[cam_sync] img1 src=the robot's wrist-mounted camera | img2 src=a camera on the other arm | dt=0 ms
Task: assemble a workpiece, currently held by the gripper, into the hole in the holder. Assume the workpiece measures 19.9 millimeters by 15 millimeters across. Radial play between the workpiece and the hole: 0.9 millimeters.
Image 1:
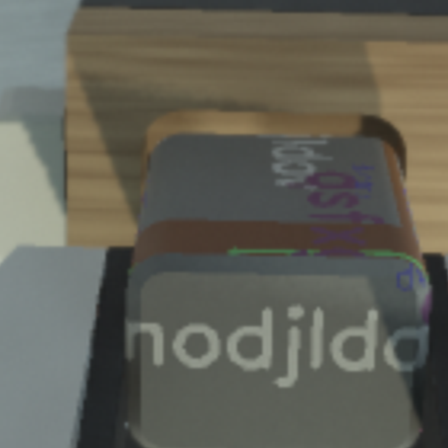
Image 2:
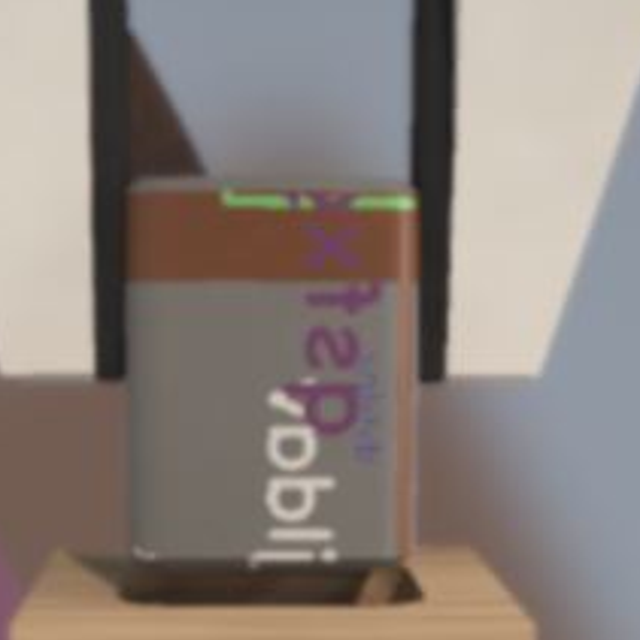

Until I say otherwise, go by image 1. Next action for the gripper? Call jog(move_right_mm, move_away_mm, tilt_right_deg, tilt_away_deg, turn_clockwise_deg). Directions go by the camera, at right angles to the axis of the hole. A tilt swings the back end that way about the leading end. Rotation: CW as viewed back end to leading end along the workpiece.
jog(0.0, 0.0, 0, 0, 0)
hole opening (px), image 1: x=272, y=209
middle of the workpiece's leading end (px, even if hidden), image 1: x=272, y=218
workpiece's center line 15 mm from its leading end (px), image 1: x=274, y=293
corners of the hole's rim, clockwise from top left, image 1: x=141, y=109, x=408, y=115, x=398, y=303, x=140, y=298
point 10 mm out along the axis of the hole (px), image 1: x=273, y=255
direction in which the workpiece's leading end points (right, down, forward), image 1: [0.01, -0.26, 0.97]
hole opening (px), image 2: x=268, y=581
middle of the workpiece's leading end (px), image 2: x=269, y=552
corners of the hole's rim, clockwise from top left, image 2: x=127, y=560, x=404, y=560, x=431, y=606, x=111, y=606
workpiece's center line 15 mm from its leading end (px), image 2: x=269, y=346
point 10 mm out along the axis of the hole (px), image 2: x=269, y=445
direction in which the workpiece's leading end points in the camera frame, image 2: [0.00, 0.98, 0.21]
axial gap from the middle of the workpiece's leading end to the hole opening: 2 mm
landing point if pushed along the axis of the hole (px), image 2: x=268, y=581
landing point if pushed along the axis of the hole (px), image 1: x=272, y=209
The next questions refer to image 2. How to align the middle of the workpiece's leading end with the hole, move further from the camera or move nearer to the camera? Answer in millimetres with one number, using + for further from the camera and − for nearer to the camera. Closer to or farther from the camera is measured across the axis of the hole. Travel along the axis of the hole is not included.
0
